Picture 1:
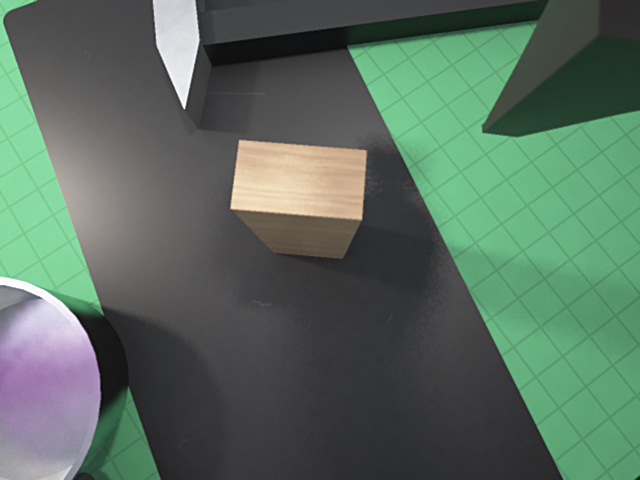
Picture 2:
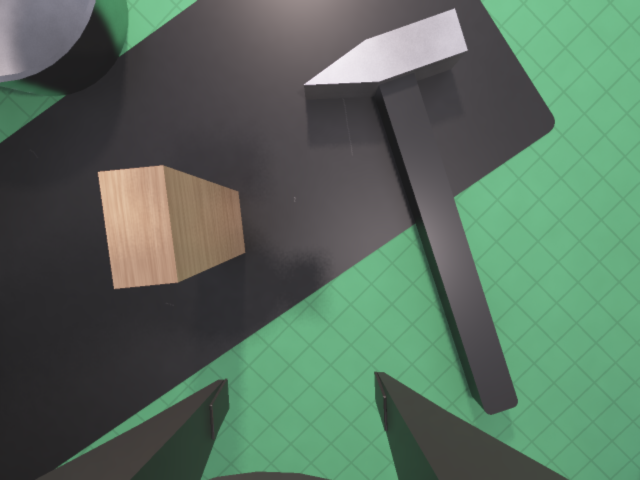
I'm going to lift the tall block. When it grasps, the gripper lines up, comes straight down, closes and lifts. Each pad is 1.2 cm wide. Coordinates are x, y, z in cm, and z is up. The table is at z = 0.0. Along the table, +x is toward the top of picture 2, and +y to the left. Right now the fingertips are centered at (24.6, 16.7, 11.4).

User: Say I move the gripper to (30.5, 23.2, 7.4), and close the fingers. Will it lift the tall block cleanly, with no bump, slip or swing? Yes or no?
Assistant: Yes
